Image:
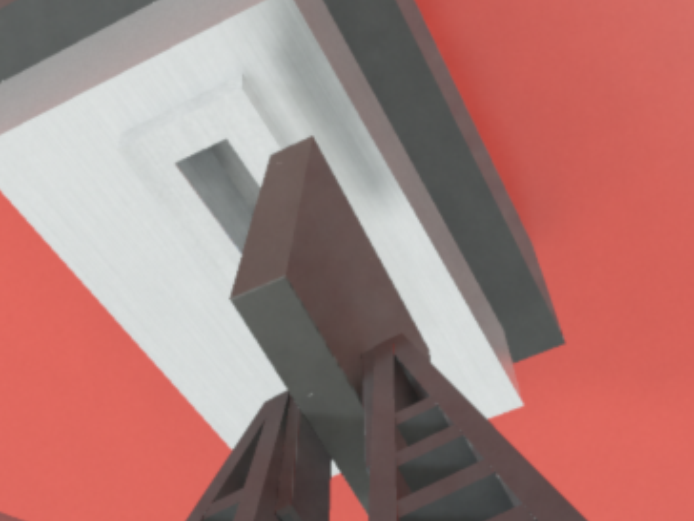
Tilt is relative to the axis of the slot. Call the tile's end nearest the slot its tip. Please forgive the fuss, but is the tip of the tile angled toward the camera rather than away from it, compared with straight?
No
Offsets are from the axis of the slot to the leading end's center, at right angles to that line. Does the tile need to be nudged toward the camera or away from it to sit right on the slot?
Away from it
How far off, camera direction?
7.4 mm too close to the camera.
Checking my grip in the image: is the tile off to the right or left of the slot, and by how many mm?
Right, 13.3 mm
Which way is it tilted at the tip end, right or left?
right
